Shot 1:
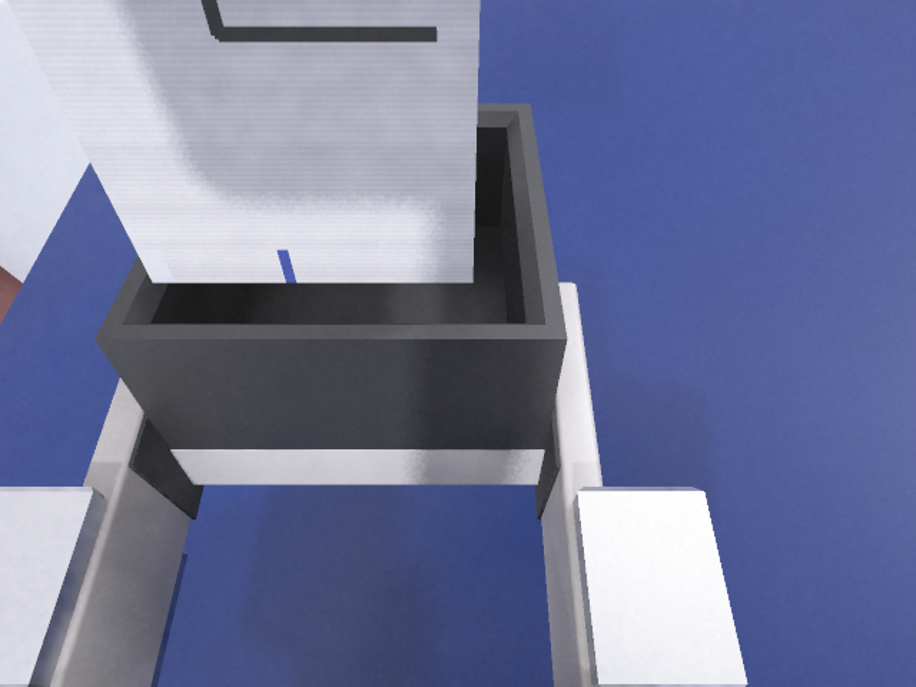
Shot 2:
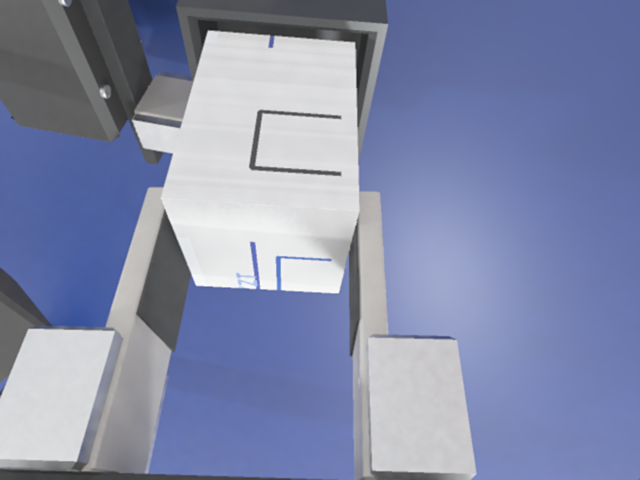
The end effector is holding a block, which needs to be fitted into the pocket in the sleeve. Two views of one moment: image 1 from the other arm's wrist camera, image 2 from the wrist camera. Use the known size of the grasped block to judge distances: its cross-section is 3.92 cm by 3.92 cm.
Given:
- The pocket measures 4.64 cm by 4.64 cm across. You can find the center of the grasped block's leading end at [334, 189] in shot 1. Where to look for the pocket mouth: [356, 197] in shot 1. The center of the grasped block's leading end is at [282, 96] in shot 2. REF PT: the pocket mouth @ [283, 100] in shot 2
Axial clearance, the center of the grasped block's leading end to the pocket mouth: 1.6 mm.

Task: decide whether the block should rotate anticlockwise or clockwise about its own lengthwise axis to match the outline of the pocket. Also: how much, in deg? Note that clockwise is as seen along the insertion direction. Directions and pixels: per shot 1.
0°
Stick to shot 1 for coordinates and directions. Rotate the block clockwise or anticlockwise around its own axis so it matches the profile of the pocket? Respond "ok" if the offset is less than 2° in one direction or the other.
ok
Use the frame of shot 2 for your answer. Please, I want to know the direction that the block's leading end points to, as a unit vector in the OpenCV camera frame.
[0.03, -0.85, 0.53]
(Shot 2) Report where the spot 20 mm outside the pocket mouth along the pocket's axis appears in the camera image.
[278, 147]
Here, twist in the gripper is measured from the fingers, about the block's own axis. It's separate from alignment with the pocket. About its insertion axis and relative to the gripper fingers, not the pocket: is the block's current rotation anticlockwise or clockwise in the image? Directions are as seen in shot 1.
clockwise
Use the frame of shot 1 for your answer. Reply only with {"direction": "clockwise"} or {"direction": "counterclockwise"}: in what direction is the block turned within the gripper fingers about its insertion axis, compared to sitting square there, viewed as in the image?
{"direction": "clockwise"}
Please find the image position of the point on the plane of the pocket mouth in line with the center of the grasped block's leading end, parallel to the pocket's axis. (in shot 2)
[282, 92]
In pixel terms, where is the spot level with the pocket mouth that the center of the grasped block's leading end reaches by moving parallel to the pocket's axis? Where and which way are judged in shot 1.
[335, 198]
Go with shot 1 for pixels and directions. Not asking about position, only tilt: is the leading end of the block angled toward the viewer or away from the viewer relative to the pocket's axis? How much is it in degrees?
0°
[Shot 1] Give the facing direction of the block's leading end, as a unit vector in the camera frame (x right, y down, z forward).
[0.00, 0.66, 0.75]
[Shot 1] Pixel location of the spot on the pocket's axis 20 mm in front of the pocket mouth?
[336, 59]
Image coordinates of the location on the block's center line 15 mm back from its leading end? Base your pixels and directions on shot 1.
[315, 87]
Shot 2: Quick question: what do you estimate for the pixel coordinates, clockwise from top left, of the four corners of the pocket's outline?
[195, 23], [369, 38], [347, 156], [218, 147]
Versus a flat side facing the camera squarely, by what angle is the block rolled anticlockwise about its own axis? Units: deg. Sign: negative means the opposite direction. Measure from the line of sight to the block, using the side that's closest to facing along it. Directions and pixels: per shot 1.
-13
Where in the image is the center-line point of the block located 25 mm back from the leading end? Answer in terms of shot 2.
[275, 156]
